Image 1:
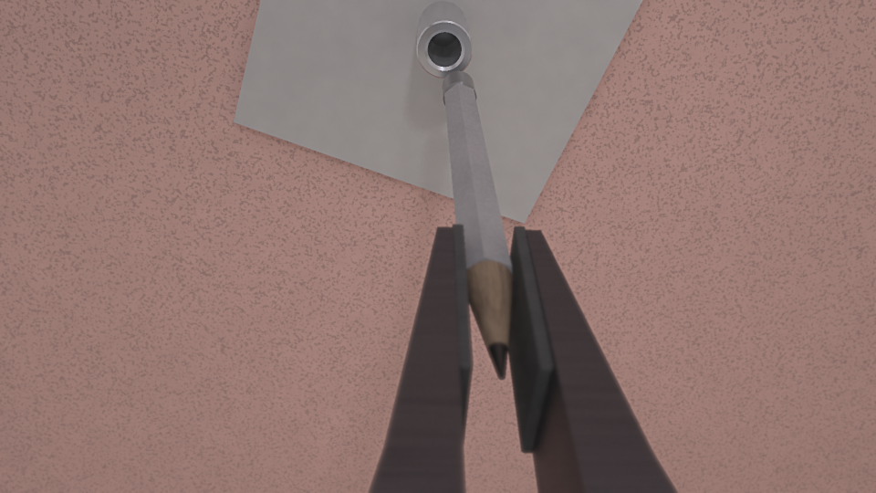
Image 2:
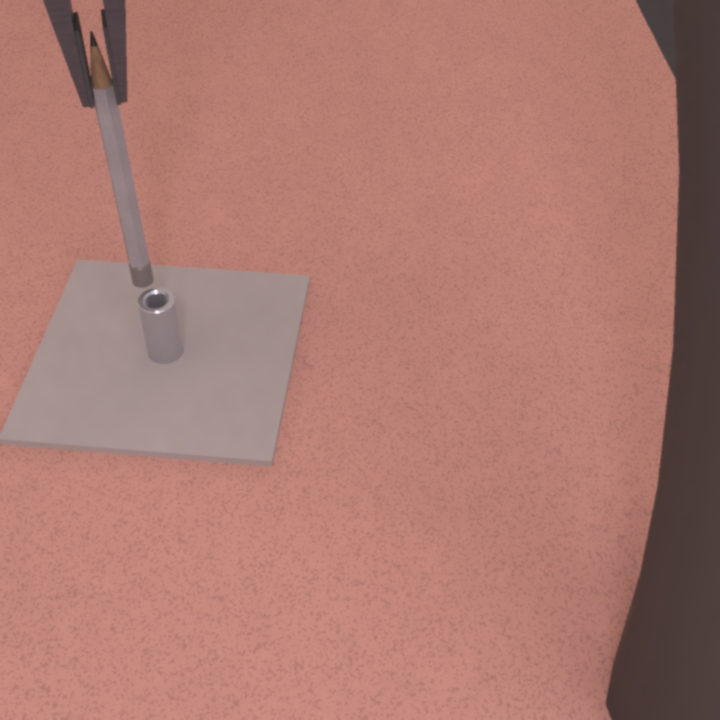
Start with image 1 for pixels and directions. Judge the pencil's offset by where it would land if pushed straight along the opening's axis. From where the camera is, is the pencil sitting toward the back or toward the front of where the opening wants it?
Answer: back
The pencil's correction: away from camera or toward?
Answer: Toward the camera.
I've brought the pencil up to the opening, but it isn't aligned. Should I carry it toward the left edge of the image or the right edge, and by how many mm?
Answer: The left edge, 2.7 mm
